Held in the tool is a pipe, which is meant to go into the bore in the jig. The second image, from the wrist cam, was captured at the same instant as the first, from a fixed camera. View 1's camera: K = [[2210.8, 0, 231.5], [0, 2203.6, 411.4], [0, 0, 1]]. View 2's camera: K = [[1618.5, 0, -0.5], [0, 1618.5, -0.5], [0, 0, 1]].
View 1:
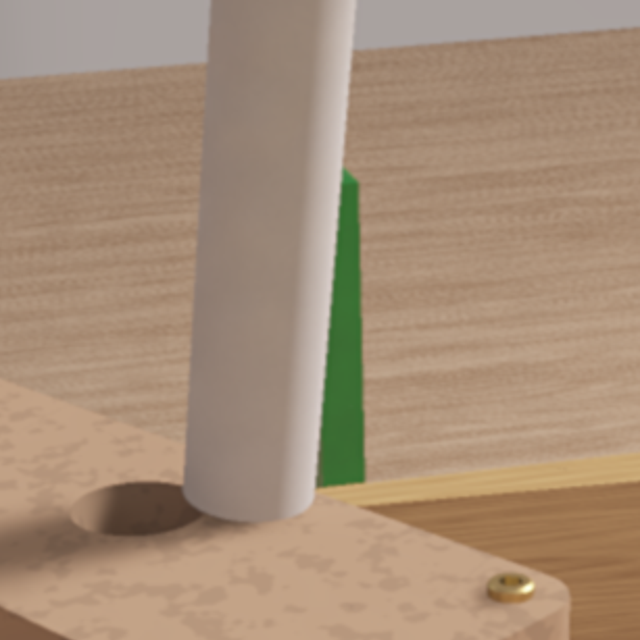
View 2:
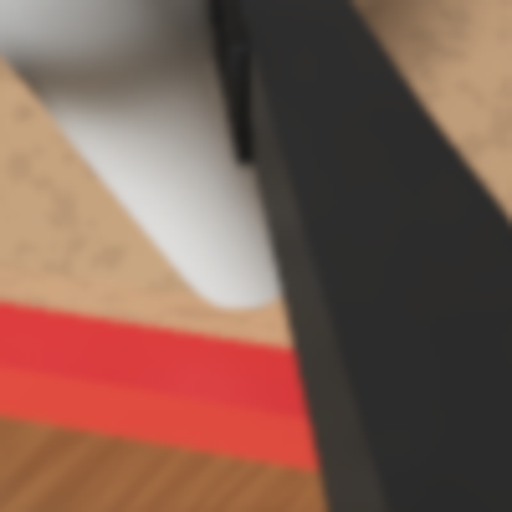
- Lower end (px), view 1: (248, 491)
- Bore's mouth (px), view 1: (138, 507)
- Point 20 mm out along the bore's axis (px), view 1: (127, 328)
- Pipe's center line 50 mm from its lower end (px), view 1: (280, 27)
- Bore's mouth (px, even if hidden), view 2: (318, 173)
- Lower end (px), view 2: (240, 243)
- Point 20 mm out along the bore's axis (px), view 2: (326, 118)
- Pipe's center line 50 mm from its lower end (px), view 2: (157, 108)
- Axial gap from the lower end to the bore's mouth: 1 mm
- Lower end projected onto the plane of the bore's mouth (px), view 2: (240, 245)
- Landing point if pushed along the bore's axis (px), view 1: (248, 499)

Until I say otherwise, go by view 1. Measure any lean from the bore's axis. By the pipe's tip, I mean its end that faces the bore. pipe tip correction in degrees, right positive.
6

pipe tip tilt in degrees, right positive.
-6

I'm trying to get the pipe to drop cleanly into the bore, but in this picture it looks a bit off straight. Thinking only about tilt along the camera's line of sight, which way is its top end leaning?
Toward the camera

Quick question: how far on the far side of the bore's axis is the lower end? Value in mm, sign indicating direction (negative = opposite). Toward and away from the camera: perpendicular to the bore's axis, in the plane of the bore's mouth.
1

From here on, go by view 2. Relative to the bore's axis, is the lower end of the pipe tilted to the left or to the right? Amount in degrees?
Right, 7°

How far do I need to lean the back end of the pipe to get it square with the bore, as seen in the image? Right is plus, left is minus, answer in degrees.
7°
